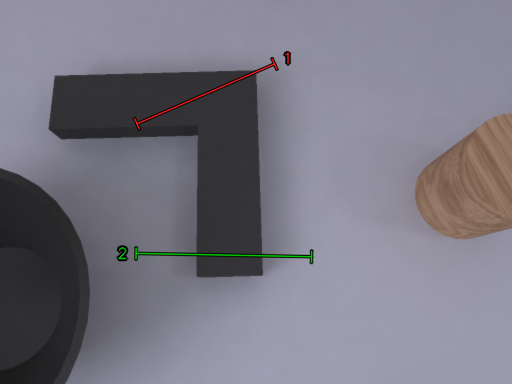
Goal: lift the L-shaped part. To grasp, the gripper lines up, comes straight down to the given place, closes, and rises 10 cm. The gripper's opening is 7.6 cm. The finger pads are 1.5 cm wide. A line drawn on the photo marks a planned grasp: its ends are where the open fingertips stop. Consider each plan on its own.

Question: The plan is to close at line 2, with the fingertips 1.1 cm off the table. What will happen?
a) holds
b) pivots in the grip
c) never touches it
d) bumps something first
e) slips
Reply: d

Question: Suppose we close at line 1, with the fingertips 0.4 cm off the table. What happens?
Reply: A finger hits the L-shaped part on the way in.
